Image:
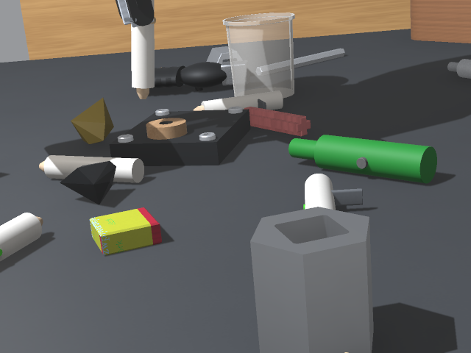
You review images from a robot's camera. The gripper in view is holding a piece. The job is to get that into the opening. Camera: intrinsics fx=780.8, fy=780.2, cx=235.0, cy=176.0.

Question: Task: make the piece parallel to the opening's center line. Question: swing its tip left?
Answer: no
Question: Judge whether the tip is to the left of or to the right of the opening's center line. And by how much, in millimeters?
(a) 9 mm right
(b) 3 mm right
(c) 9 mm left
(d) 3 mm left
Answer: c
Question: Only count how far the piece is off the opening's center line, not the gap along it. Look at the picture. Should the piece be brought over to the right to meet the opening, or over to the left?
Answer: right
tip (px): (143, 98)
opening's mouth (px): (166, 122)
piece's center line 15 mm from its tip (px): (142, 64)
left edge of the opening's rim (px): (158, 123)
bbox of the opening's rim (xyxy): [158, 120, 173, 124]
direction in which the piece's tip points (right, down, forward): [-0.03, 0.96, 0.27]
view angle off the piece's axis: 80 deg
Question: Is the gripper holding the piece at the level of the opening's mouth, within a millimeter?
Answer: no
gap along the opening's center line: 12 mm
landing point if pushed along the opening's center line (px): (146, 125)
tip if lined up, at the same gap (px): (162, 96)
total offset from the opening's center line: 9 mm
